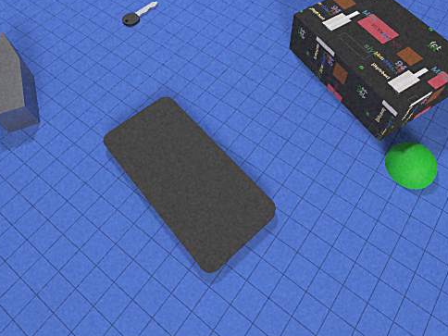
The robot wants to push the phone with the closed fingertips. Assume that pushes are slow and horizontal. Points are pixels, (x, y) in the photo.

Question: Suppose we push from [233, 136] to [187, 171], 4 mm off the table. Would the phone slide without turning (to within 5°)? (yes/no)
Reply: yes
